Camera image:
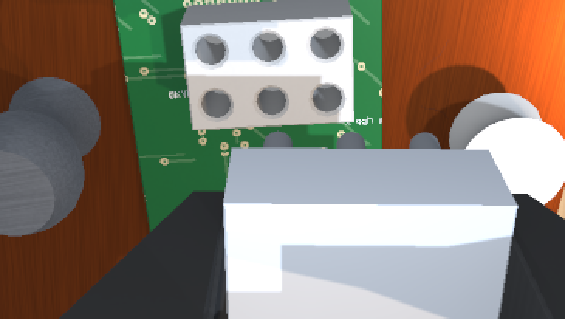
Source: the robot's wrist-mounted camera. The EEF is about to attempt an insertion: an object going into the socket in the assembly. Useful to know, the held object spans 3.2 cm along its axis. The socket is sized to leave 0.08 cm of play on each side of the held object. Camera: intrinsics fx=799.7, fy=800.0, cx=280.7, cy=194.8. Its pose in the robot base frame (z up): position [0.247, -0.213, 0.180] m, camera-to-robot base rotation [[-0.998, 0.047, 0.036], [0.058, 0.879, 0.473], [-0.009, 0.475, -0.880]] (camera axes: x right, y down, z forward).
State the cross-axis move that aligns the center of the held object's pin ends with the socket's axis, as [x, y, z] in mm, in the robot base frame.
[14.1, -4.1, 0.0]
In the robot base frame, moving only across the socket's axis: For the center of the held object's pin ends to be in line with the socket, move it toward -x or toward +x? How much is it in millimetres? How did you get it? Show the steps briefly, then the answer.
Move to the right ≈ -14.1 mm, along [-1.00, 0.00, 0.00]
Move away from the viewer ≈ -4.0 mm, along [0.00, 1.00, 0.00]
x: -14.1 × -1.0 + -4.0 × 0.0 = 14.1 mm
Answer: 14.1 mm +x
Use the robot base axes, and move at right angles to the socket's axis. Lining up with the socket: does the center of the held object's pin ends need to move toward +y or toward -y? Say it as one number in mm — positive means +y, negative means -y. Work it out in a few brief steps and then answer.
Move to the right ≈ -14.1 mm, along [-1.00, 0.00, 0.00]
Move away from the viewer ≈ -4.0 mm, along [0.00, 1.00, 0.00]
y: -14.1 × 0.0 + -4.0 × 1.0 = -4.0 mm
Answer: -4.0
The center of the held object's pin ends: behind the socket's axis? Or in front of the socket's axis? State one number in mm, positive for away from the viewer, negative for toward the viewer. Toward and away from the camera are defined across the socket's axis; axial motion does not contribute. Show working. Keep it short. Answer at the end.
Leading end at (349, 177), socket at (269, 75)
Gap along the axis ≈ 40.6 mm
Pushed straight in, it lands at (336, 90)
Its miss has a component of 17.9 px away from the viewer
Scale that way ≈ 4.46 px/mm
Offset = 17.9 / 4.46 = 4.0 mm
Answer: 4.0
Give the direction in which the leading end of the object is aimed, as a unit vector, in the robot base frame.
[0.00, 0.00, -1.00]
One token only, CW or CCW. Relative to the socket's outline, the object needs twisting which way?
CCW
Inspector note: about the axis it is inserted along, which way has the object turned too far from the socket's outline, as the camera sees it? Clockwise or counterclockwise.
clockwise
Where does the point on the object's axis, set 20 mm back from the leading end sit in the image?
(358, 239)
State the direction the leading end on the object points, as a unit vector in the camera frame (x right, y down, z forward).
[0.01, -0.47, 0.88]
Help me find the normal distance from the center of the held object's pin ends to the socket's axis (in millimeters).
14.7
